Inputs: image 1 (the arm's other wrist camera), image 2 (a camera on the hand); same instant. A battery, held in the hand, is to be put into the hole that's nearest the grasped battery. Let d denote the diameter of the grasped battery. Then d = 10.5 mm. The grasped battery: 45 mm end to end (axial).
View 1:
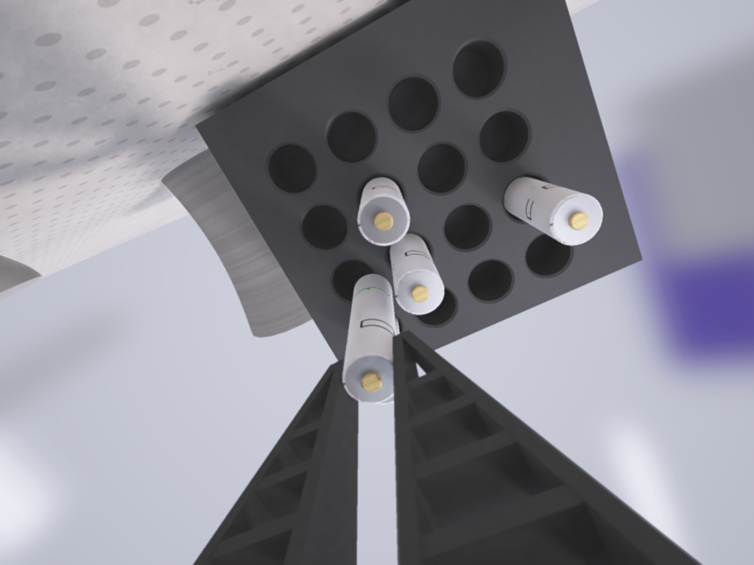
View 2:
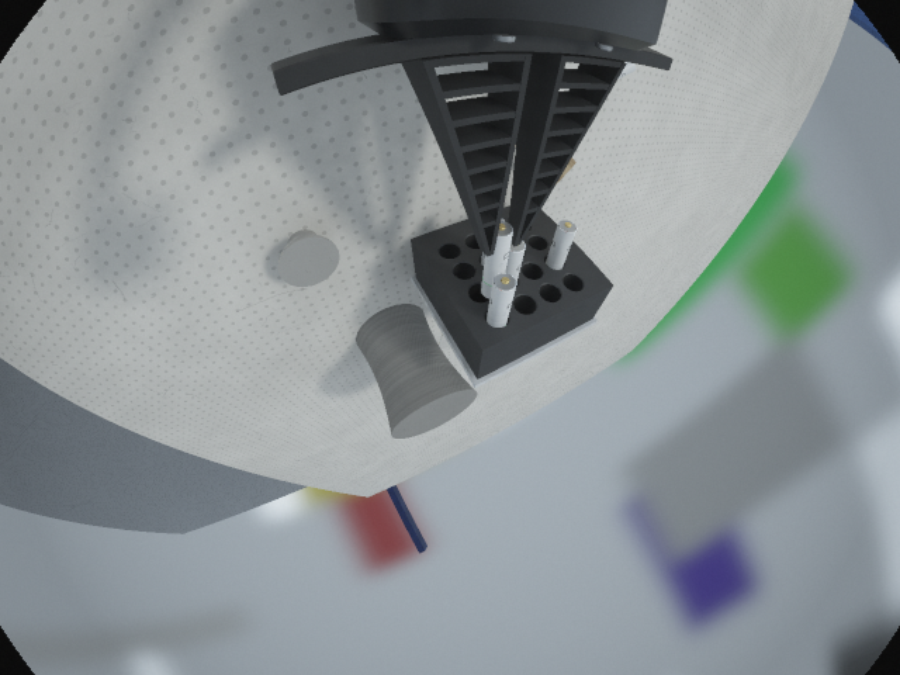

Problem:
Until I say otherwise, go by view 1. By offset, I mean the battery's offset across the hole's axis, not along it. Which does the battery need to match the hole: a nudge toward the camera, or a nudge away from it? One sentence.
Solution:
It needs a nudge toward the camera.
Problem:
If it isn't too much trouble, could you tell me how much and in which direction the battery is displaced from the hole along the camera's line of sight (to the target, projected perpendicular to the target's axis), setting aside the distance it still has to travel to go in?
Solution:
1.2 mm away from the camera
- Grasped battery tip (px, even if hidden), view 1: (372, 291)
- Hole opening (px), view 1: (354, 281)
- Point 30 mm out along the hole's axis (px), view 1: (347, 328)
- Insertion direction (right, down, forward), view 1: [0.00, -0.34, 0.94]
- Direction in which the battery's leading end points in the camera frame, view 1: [0.00, -0.34, 0.94]
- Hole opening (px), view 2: (480, 292)
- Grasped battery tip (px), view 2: (491, 291)
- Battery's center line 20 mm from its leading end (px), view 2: (495, 265)
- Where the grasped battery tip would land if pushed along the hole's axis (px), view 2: (490, 294)
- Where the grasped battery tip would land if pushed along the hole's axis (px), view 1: (372, 287)
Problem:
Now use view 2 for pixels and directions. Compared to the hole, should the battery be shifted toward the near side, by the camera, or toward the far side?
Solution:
Toward the far side, 0.7 mm.
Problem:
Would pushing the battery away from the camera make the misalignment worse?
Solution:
No
